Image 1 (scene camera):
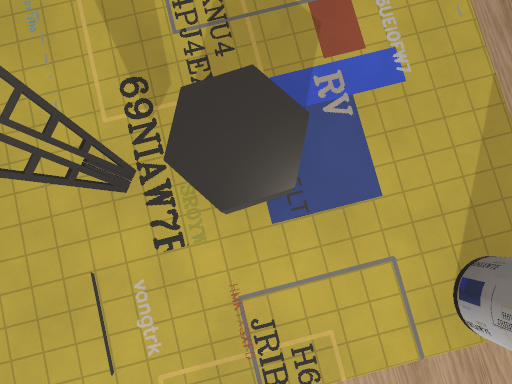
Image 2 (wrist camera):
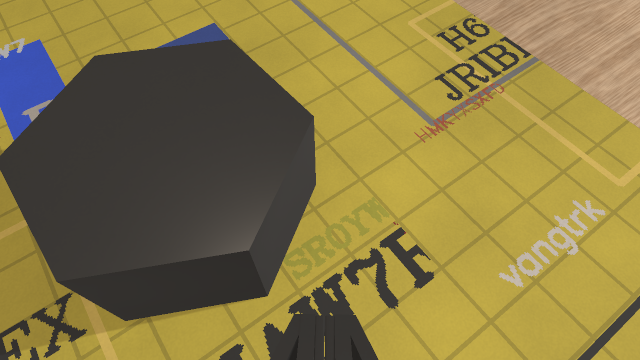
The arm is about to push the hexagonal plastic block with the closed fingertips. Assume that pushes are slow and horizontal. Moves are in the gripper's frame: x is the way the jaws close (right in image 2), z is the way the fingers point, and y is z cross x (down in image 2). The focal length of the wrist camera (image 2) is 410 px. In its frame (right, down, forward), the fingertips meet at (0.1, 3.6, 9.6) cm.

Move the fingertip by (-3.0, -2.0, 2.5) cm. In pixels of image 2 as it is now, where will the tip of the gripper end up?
(216, 210)

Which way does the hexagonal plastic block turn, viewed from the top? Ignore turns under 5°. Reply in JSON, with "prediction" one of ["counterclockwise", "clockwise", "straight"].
{"prediction": "straight"}
